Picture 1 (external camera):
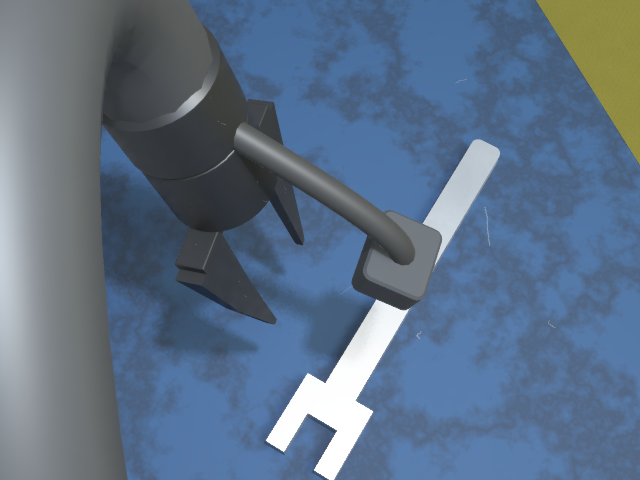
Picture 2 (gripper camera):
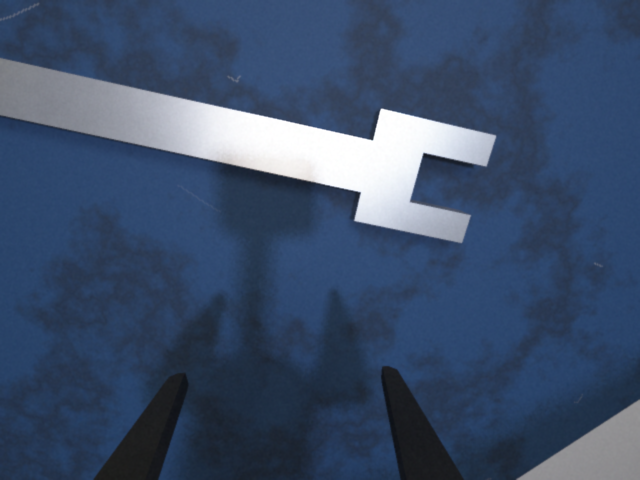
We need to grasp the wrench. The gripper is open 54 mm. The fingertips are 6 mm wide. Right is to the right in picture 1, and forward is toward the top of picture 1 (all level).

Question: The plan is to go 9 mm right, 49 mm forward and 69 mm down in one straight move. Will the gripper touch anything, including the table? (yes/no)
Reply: no
